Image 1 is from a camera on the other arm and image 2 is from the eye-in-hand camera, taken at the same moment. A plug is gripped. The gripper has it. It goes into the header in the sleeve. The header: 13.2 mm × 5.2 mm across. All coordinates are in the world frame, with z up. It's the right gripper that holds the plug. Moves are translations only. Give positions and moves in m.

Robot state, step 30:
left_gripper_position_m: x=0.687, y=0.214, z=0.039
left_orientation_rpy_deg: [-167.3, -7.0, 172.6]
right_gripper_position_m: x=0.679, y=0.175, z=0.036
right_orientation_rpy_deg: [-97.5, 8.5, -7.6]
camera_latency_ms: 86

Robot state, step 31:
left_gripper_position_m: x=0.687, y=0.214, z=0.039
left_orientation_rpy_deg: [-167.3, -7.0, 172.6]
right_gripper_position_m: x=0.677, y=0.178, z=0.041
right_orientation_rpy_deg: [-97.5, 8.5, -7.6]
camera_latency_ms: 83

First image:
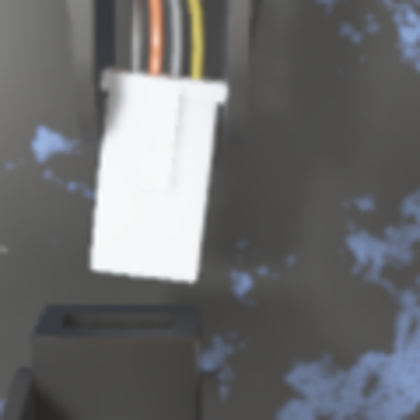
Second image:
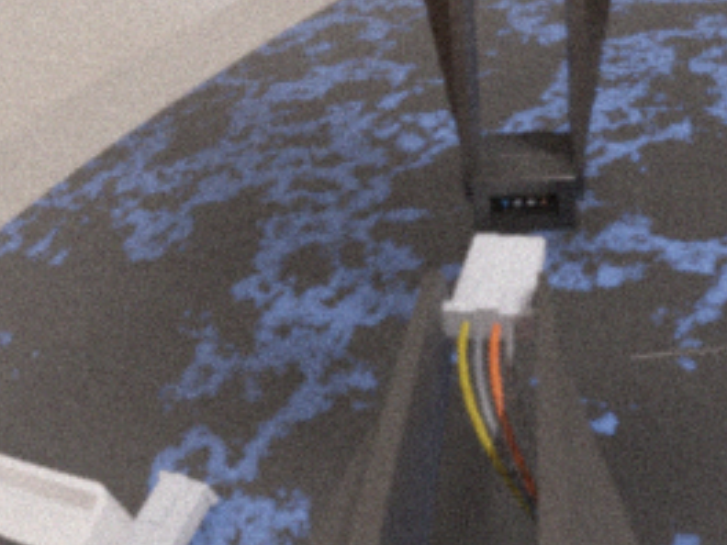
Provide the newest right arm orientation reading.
[-97.5, 8.5, -7.6]
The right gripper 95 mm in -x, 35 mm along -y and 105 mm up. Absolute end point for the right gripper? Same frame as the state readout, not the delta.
x=0.582, y=0.143, z=0.146
